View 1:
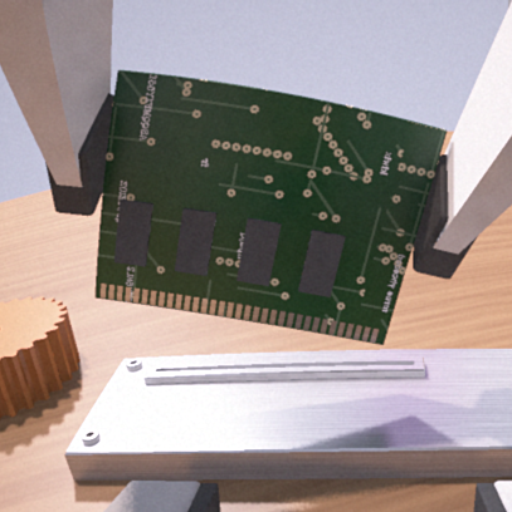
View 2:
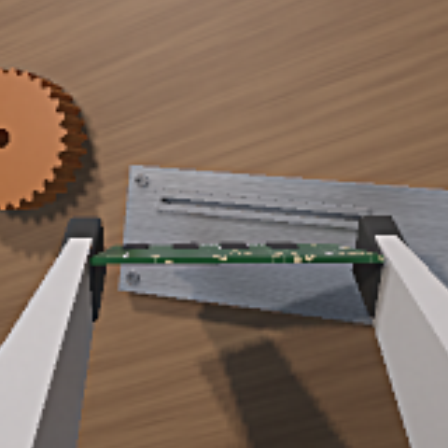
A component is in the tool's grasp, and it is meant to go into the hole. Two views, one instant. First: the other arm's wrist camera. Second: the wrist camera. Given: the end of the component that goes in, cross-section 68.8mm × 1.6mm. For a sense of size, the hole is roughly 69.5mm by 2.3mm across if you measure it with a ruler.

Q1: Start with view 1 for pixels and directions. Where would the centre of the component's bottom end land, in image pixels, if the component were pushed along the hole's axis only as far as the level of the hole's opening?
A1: (249, 390)
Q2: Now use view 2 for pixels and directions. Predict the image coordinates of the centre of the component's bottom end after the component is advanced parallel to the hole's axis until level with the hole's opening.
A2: (236, 242)
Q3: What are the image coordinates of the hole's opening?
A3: (256, 208)
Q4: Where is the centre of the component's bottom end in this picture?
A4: (224, 246)
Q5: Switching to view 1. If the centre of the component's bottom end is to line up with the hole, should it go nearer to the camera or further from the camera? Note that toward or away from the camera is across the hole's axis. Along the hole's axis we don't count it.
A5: Further
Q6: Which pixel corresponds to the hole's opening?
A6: (280, 365)
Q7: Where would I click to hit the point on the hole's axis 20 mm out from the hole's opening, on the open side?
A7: (273, 295)
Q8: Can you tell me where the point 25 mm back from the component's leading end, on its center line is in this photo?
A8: (257, 216)
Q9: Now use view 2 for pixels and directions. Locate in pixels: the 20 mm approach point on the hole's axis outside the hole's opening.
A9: (246, 209)
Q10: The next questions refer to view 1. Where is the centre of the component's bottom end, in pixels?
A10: (239, 318)
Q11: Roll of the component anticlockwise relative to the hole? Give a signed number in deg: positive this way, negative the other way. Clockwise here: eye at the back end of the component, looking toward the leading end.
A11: 6
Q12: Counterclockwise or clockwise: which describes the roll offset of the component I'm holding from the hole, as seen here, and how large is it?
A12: Counterclockwise, 6°.
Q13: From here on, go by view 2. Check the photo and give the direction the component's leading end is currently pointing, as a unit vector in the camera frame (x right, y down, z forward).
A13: [-0.02, 0.11, 0.99]
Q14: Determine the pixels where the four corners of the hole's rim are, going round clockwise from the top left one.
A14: (163, 197), (358, 214), (358, 221), (163, 203)
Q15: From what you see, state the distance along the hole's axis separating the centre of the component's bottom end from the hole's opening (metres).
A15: 0.0196
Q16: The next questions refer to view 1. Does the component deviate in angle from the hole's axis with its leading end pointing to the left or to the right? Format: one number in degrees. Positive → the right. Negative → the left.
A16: -16
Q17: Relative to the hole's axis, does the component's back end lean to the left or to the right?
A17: Right
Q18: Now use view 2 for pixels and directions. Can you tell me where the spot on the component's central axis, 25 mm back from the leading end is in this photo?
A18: (229, 252)
